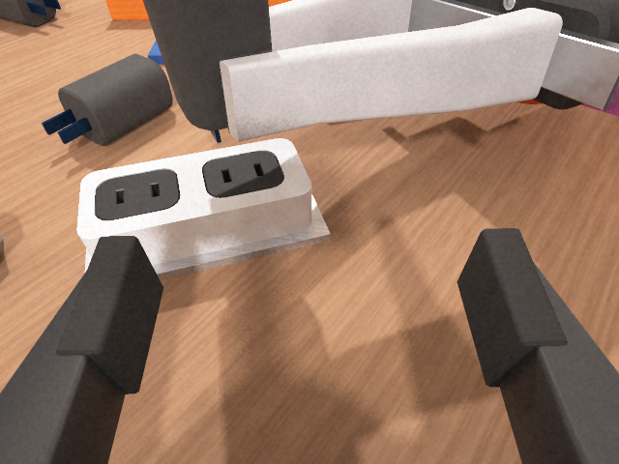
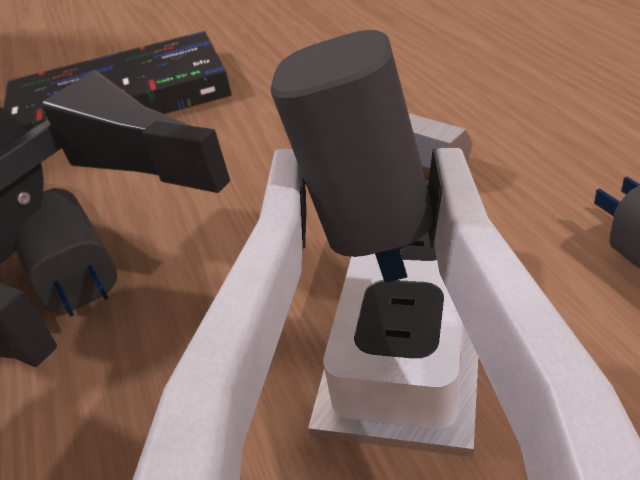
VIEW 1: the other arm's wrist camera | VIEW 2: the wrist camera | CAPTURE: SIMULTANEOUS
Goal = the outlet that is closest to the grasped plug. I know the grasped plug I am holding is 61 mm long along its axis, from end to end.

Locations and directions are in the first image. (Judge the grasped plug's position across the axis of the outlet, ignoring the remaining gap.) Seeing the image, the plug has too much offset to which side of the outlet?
The left

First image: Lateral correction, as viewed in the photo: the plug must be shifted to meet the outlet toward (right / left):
Right

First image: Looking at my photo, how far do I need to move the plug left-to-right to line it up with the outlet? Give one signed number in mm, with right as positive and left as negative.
+1.2 mm

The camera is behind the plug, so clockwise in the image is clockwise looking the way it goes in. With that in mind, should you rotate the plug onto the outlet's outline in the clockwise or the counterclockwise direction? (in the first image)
Rotate it in the clockwise direction.

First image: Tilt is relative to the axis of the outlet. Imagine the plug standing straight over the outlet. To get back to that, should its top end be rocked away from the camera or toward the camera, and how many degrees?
Away from the camera, 11 degrees.

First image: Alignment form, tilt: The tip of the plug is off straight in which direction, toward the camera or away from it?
The tip is off straight by 11° away from the camera.

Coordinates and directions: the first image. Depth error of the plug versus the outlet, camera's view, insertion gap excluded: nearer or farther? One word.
nearer

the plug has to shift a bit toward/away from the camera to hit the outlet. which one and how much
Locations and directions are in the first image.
away, 0.7 mm

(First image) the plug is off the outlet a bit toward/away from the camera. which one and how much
toward, 0.7 mm

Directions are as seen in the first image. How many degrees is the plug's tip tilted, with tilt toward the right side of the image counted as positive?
2°
